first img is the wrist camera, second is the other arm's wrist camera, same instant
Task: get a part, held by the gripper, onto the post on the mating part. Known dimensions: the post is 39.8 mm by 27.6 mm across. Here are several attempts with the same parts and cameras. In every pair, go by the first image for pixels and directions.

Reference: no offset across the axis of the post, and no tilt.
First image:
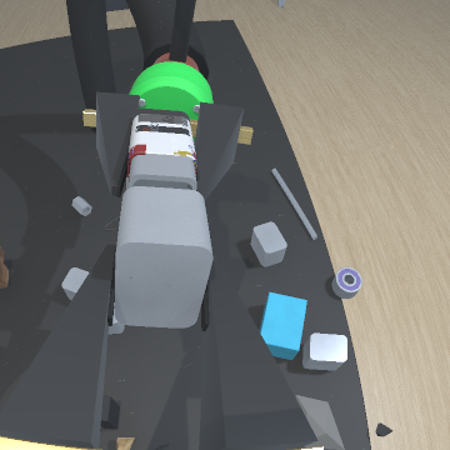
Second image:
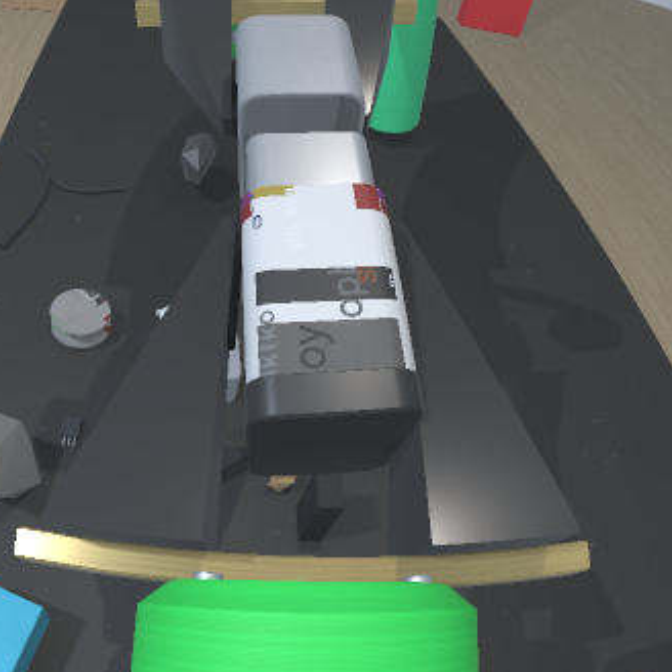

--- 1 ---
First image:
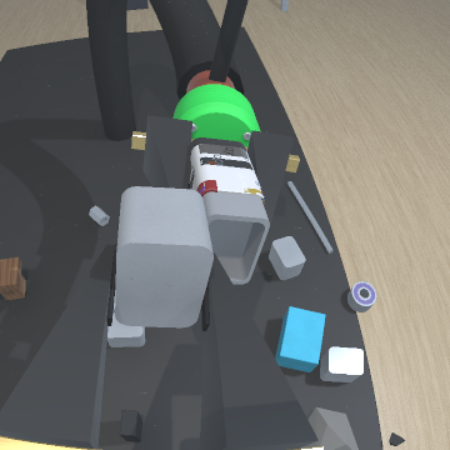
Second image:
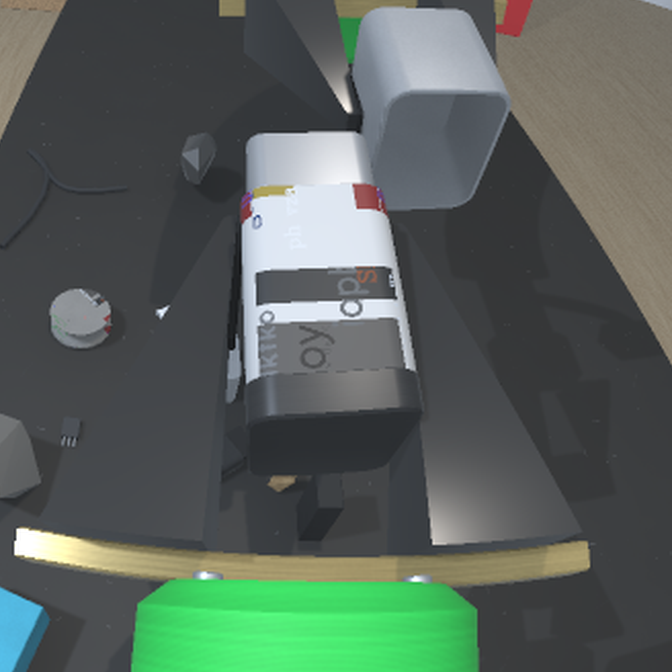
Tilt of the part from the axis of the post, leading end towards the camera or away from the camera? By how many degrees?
0°

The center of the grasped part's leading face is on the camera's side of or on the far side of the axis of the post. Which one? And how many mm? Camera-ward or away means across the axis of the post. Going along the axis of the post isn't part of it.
17.2 mm to the camera's side

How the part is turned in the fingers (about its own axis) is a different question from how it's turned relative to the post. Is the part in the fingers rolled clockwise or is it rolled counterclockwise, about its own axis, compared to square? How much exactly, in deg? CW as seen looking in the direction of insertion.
0°

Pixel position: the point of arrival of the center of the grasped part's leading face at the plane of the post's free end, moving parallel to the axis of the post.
[158, 229]

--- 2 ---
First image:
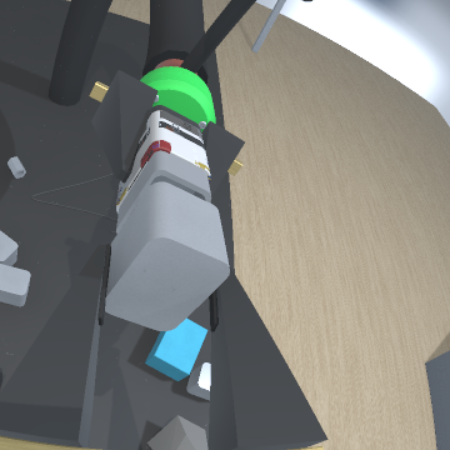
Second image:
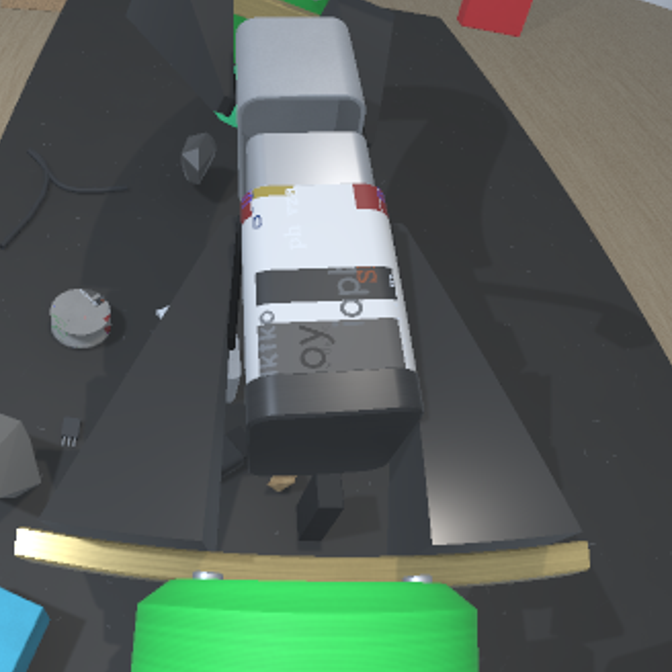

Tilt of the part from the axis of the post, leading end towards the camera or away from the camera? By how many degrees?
0°

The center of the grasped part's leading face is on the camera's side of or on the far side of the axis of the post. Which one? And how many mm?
0.3 mm to the far side

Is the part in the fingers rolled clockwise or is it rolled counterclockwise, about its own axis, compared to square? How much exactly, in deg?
25° clockwise

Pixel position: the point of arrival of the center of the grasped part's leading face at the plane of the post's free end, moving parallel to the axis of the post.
[162, 216]

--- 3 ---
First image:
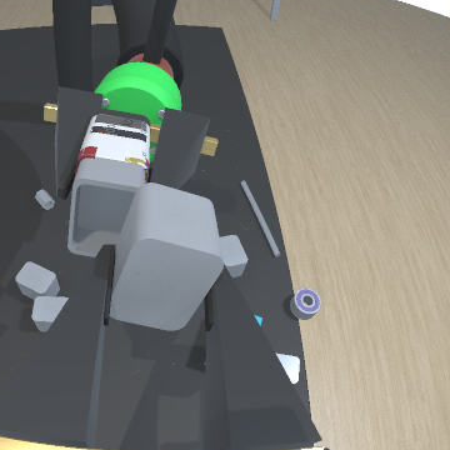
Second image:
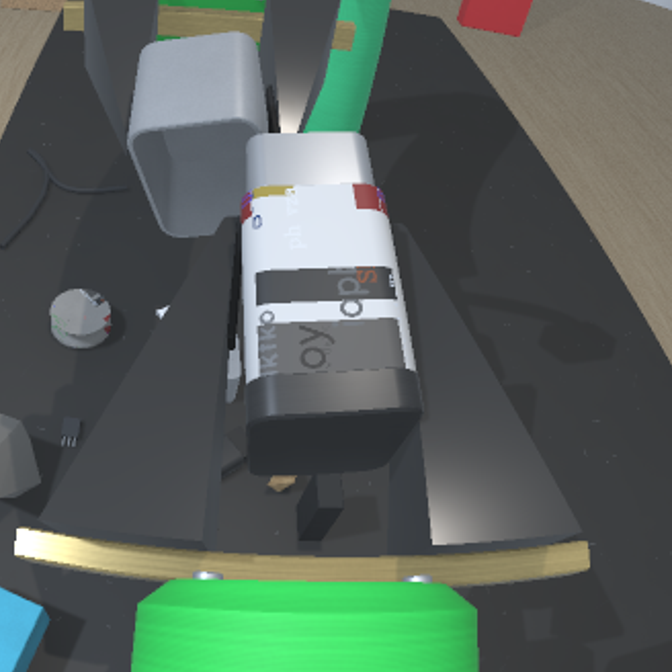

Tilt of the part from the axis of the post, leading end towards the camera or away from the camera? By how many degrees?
0°

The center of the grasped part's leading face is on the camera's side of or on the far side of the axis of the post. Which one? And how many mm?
1.3 mm to the far side

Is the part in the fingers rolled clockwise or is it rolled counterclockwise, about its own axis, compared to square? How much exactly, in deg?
14° clockwise

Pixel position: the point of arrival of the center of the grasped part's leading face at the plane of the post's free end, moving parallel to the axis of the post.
[161, 230]

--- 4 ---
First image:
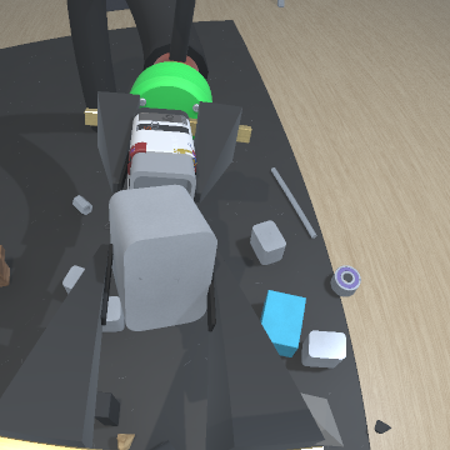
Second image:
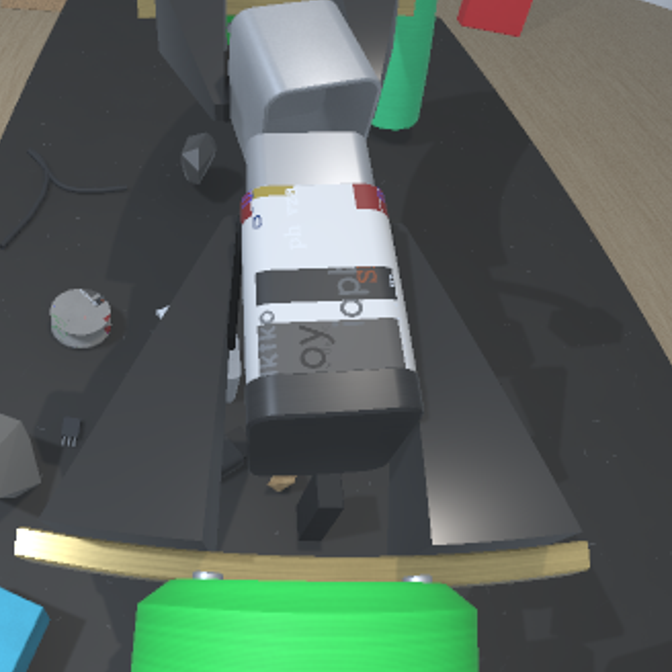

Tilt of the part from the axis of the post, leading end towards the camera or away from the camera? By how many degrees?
4° away

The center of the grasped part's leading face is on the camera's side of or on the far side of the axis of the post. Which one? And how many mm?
0.5 mm to the camera's side

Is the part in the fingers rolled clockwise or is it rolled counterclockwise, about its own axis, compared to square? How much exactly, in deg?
3° counterclockwise

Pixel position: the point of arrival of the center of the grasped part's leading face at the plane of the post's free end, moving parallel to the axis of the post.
[149, 210]
